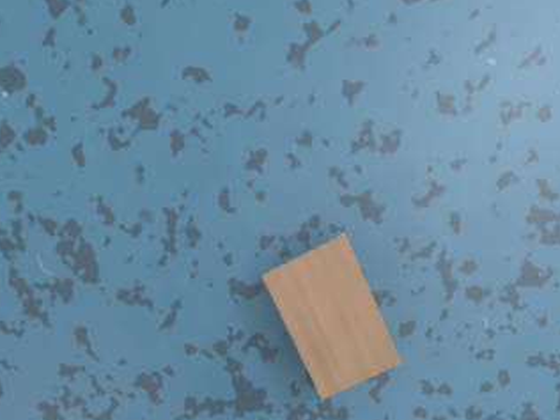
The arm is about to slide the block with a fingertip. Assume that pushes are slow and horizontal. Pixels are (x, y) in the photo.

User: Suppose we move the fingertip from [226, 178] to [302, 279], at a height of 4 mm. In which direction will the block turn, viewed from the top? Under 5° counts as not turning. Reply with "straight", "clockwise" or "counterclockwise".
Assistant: straight
